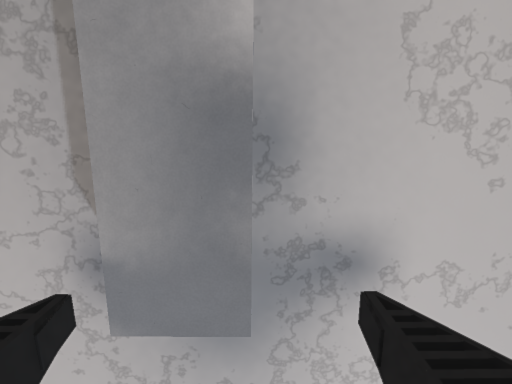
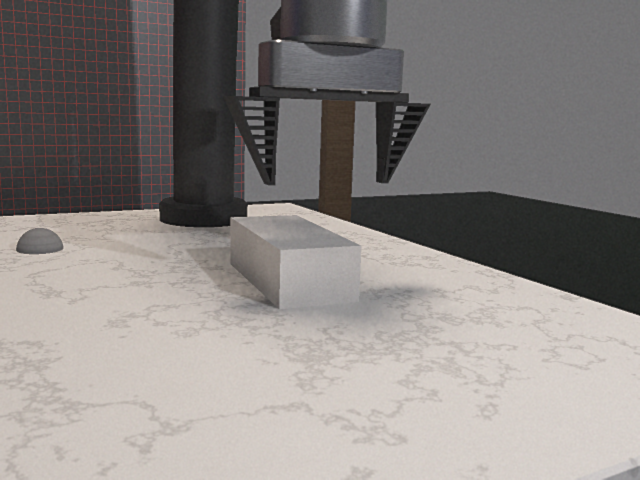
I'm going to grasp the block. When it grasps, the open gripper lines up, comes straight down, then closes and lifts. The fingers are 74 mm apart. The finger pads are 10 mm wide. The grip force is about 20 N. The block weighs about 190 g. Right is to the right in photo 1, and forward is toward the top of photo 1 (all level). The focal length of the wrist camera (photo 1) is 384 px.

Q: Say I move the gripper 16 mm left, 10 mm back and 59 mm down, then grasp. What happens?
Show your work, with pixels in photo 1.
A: Open fingertips: [103, 249] and [281, 247]
Their height above the table: 10 mm
Way in: clear.
The fingers overlap it by 26 mm from their tips.
Width at the pads: 51 mm
Once gripped, the pads press on it head-on.
Weight: about 190 g
Center of mass: [182, 175], 34 mm horizontally from the middle of where it's gripped
The pads can hold that.
Answer: It's held firmly, and lifts cleanly.
